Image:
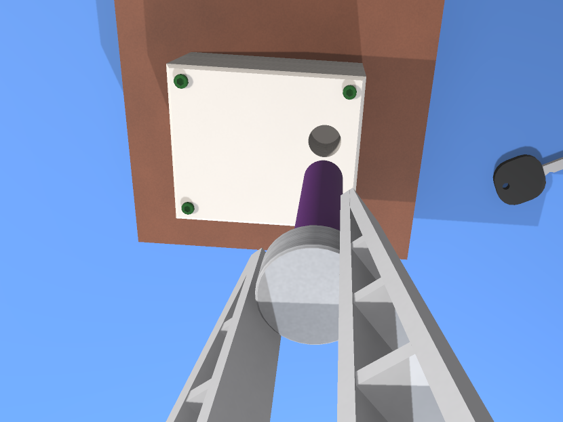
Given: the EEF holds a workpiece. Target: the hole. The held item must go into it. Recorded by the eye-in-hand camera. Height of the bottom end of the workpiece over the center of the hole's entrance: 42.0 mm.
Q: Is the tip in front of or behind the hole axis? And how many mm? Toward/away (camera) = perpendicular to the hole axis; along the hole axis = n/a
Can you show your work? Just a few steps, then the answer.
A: Tip at (323, 179), hole at (324, 141)
Gap along the axis ≈ 42.0 mm
Pushed straight in, it lands at (326, 142)
Its miss has a component of 0.7 px away from the viewer
Scale that way ≈ 2.64 px/mm
Offset = 0.7 / 2.64 = 0.3 mm
So: 0.3 mm behind
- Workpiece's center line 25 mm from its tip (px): (320, 210)
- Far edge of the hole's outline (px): (323, 157)
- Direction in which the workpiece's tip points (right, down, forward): [0.03, -0.44, 0.90]
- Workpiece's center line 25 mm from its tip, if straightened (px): (320, 210)
